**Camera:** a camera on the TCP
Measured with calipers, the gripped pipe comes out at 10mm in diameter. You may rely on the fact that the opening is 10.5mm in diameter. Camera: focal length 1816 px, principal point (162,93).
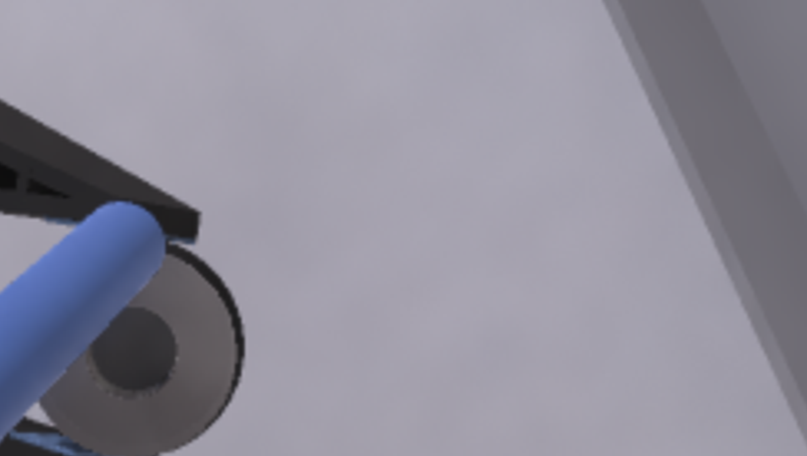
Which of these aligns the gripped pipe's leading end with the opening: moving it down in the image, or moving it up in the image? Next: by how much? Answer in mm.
Down, 12.4 mm
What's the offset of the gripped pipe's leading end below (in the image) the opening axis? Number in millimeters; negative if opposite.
-12.4
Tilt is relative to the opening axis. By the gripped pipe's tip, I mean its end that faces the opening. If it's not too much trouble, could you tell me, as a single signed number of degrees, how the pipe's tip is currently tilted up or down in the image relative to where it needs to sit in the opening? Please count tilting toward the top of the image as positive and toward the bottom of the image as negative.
+16°
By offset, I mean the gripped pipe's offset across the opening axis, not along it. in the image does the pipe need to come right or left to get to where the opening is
right
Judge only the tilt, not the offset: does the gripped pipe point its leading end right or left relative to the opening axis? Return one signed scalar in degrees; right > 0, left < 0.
15
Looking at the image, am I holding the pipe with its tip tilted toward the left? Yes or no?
No
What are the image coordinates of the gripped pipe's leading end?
(123,244)
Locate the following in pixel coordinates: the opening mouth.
(131,352)
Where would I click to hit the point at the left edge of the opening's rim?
(85,352)
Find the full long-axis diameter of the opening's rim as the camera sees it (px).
92 px
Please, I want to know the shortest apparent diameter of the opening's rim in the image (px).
91 px
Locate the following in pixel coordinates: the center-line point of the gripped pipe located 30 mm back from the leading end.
(37,326)
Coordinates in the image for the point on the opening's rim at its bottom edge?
(131,398)
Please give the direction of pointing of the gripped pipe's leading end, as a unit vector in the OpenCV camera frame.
[0.26, -0.19, 0.95]
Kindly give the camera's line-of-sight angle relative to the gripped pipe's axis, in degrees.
23 deg
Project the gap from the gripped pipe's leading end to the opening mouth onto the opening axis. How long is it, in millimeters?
Unclear when looking along the axis: probably 0 to 15 mm. A look from the side would settle it.
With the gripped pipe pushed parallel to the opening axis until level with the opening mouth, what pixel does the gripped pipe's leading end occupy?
(124,244)
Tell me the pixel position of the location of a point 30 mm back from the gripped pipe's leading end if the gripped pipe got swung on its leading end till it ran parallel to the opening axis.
(113,240)
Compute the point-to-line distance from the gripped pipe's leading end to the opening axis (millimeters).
12.4 mm
